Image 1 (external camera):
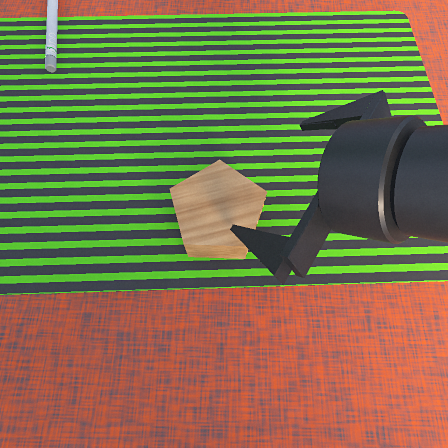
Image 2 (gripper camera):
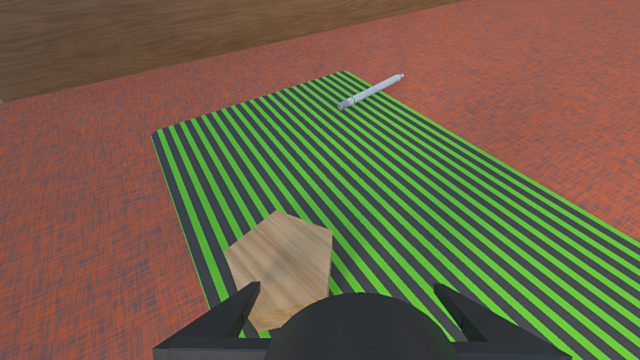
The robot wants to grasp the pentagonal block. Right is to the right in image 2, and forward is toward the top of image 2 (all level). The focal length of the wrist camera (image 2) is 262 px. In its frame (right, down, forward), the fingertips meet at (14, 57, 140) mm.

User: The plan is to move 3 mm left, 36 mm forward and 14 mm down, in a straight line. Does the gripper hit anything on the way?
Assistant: Yes

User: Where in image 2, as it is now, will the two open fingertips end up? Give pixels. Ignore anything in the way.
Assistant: (269, 240) and (407, 240)
